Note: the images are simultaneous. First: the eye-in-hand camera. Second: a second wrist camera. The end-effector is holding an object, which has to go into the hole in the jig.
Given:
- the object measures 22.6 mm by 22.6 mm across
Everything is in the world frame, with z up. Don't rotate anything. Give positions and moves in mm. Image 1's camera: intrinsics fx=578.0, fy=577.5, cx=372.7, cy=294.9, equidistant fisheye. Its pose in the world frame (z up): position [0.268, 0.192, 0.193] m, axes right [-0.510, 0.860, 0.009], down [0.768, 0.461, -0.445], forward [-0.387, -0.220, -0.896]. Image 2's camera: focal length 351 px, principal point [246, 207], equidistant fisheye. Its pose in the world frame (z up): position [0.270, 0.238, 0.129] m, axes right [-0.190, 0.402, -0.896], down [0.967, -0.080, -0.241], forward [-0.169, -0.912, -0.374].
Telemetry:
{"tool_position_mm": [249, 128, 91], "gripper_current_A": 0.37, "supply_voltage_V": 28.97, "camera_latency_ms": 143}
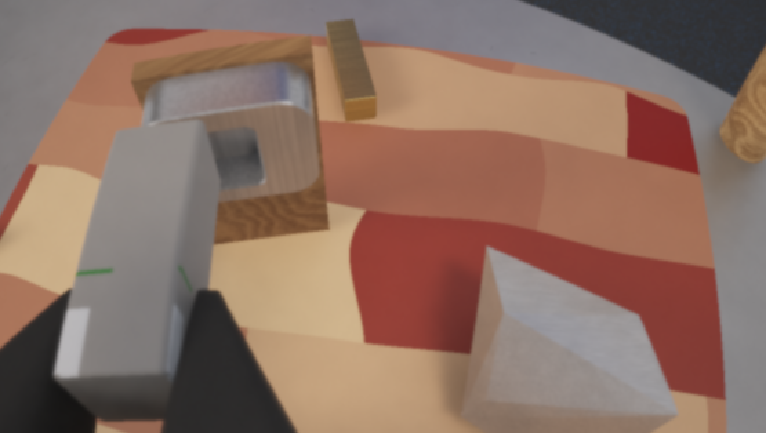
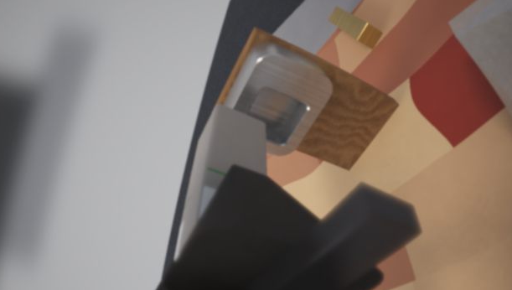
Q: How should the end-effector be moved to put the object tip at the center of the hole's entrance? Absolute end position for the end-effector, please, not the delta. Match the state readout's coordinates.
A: [234, 126, 72]
